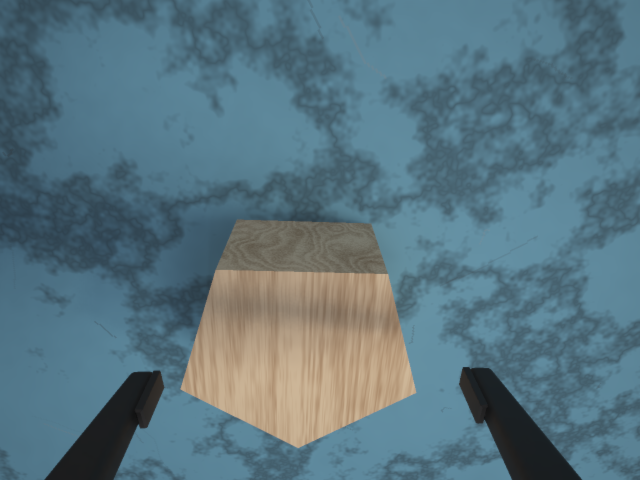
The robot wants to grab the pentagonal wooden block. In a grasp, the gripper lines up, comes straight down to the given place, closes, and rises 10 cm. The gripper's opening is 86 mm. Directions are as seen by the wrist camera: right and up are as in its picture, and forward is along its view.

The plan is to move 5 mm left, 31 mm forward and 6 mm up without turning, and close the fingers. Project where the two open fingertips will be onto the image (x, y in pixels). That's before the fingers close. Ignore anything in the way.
(183, 332) and (416, 330)

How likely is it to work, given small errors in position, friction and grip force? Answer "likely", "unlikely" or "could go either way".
likely
